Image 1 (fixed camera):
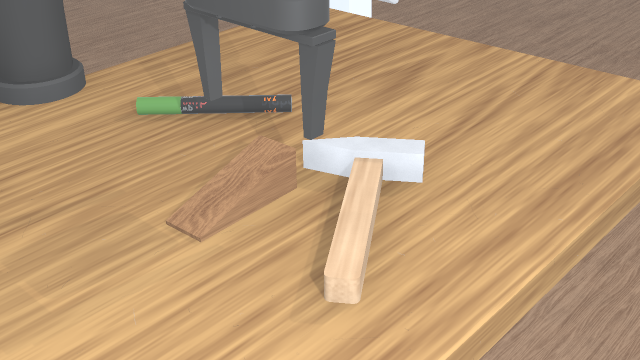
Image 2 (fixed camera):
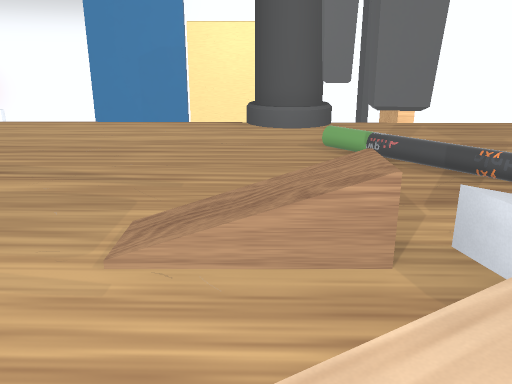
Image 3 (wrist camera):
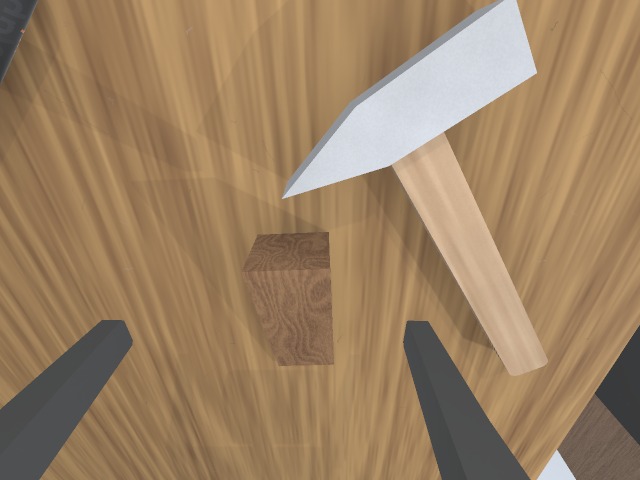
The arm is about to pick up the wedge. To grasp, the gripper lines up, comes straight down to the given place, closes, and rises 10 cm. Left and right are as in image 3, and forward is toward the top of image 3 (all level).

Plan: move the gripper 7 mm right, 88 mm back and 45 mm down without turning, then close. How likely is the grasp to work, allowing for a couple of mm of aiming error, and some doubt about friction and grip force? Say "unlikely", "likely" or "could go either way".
unlikely

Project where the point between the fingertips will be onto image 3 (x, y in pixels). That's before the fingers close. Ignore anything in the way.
(301, 377)
